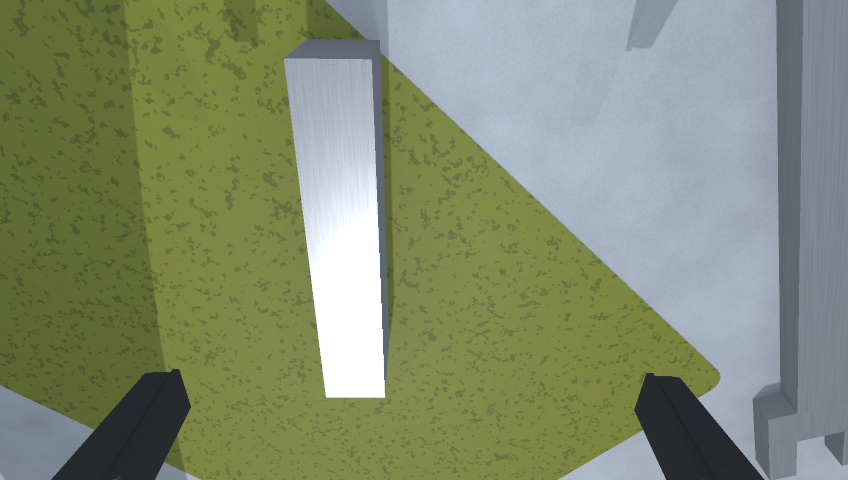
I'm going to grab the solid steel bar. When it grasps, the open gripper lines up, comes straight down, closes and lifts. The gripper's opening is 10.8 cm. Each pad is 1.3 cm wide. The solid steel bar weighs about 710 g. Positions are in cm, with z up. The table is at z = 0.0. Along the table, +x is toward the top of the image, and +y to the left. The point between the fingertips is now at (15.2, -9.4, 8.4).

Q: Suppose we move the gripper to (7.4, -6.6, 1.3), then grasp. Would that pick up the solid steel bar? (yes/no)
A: no

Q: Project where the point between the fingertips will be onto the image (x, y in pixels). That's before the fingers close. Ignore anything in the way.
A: (355, 392)

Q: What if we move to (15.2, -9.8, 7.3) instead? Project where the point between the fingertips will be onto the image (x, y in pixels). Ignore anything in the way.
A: (432, 356)

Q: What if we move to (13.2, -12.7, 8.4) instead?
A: (543, 441)

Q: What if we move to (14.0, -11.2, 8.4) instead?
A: (488, 421)

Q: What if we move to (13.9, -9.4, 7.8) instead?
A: (415, 406)

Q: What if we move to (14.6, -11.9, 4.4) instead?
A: (496, 302)
